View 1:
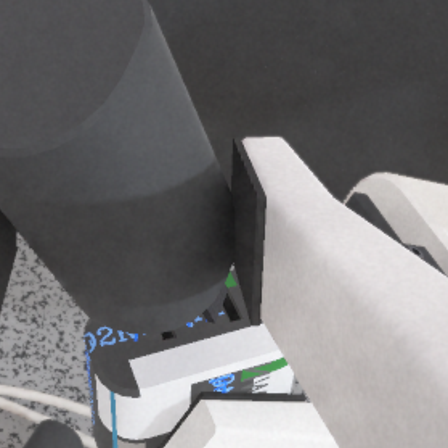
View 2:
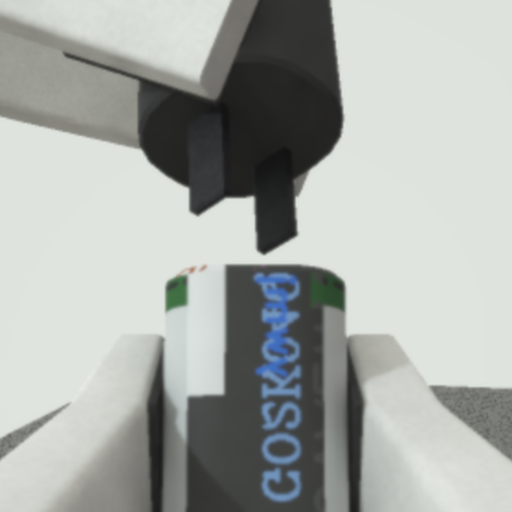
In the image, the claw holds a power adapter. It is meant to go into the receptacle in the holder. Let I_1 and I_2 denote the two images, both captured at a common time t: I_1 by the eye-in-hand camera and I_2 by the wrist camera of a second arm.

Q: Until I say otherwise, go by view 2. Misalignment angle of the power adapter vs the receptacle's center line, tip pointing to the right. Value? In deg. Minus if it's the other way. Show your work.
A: Tip at (245, 226)
30 mm back along its center line: (237, 60)
If it were straight, that would be at (245, 12)
The difference has a component of 9.4 px to the left
At about 7.08 px/mm, that's 9.4 / 7.08 = 1.3 mm
Its tail end leans asin(1.3 / 30) = 2° that way, so its tip points to the right
So: 2
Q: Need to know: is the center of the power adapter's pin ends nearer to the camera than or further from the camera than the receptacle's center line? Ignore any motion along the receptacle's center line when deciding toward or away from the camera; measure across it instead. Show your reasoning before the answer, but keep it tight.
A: View 2: tip at (245, 226), receptacle at (274, 297)
View 1: tip at (183, 298), receptacle at (195, 313)
Let g be the gap along the axis, d the offset away from view 2's camera, and s the offset to the right in view 2
s ≈ -3.8 mm
In view 2 it looks 9.4 mm out along the axis: 0.98 g - 0.22 d = 9.4
In view 1 it looks -2.2 mm across the axis (right is positive): -0.92 d - 0.39 s = -2.2
Solving: g = 10.5 mm, d = 4.0 mm
So: further
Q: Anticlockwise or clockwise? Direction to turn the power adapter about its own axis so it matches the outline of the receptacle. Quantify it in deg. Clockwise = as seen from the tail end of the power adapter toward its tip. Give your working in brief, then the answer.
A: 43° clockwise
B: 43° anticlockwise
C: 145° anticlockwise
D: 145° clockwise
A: Across its tip, its midline runs from (228, 236) to (262, 215)
Matched to the receptacle, that would run from (221, 227) to (268, 225)
So it's rolled about 43° clockwise
So: B
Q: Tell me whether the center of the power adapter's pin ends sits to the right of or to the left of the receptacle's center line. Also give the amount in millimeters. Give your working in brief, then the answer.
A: Tip at (245, 226), receptacle at (274, 297)
Gap along the axis ≈ 10.5 mm
Pushed straight in, it lands at (244, 304)
Its miss has a component of 29.6 px to the left
Scale that way ≈ 7.78 px/mm
Offset = 29.6 / 7.78 = 3.8 mm
So: left, 3.8 mm
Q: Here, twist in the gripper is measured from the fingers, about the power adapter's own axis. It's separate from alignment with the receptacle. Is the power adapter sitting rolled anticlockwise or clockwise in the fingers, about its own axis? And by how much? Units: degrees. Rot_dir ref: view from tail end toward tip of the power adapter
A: clockwise, 24°
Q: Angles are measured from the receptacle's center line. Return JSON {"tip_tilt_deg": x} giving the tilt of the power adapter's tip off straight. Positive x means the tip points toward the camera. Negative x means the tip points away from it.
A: {"tip_tilt_deg": 20}
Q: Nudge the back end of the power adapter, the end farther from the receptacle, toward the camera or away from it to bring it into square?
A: Toward the camera
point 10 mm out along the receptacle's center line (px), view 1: (198, 277)
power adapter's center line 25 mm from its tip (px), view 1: (135, 218)
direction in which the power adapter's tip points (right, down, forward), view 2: [0.04, 0.88, -0.46]
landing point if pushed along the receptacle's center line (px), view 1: (182, 335)
